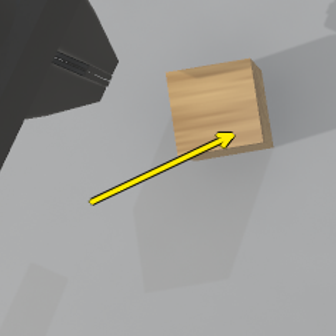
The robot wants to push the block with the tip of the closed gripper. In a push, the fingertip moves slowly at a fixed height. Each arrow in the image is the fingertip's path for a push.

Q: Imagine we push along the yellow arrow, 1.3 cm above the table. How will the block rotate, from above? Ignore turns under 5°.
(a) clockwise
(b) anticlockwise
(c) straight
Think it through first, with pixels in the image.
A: The push goes from [92, 201] to [231, 135].
In the image, it goes mostly right.
The center of mass is at [221, 111].
The push's line passes below the center of mass.
Pushing right, below the center of mass, turns it counterclockwise.
Answer: b
